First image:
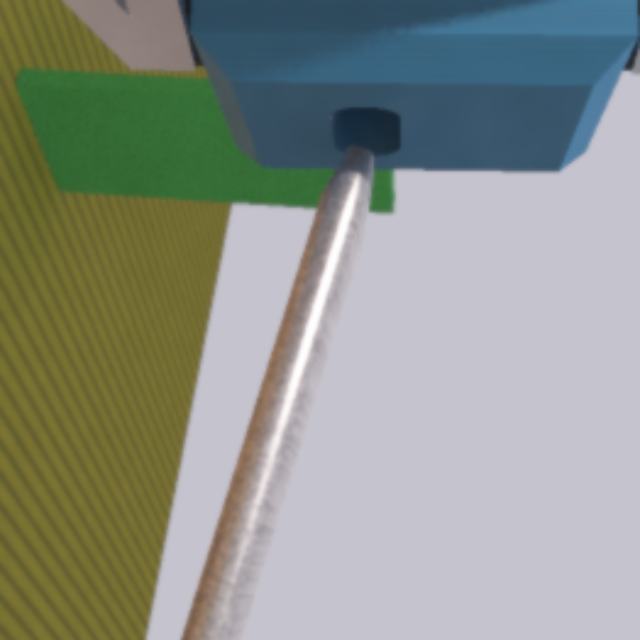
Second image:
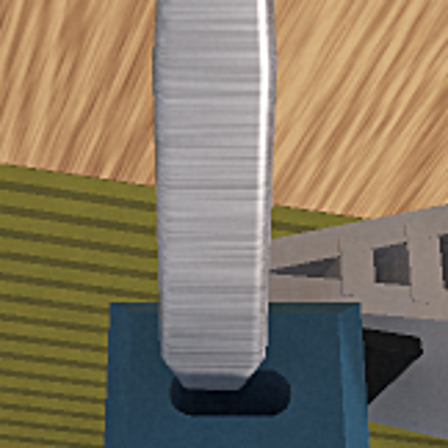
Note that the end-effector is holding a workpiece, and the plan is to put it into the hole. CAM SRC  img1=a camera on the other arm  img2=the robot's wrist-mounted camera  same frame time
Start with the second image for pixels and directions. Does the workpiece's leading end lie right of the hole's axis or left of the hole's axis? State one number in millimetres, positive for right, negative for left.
-1.5
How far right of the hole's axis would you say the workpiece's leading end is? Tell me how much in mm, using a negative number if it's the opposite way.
-1.5
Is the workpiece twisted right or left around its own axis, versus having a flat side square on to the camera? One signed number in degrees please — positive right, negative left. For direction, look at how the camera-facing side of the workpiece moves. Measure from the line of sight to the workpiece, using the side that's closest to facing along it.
0
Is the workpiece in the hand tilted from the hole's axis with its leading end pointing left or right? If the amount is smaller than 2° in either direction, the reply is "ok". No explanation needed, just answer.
ok
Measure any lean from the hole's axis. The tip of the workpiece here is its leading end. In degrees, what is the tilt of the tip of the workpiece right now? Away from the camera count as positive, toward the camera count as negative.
-15°
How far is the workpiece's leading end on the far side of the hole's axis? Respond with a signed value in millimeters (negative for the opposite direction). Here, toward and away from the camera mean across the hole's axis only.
0.4
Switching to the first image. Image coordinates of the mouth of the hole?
(366, 132)
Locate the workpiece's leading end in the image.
(361, 159)
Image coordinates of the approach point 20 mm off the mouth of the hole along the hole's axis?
(358, 440)
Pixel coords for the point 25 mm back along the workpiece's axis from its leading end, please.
(246, 527)
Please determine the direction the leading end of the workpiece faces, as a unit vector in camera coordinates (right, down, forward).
[0.30, -0.92, 0.25]
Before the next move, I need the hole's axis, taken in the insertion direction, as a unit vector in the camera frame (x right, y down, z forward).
[0.04, -0.96, 0.27]
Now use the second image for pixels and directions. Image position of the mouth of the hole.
(229, 392)
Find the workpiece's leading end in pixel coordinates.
(212, 382)
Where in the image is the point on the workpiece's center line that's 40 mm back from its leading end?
(214, 16)
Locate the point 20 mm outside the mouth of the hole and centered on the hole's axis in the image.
(229, 285)
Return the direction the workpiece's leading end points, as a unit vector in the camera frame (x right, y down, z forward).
[0.06, 0.76, 0.65]
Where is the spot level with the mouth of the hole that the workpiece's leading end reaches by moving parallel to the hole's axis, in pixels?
(212, 388)
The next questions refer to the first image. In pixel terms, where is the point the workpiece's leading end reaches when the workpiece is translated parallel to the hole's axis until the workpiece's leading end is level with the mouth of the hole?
(361, 139)
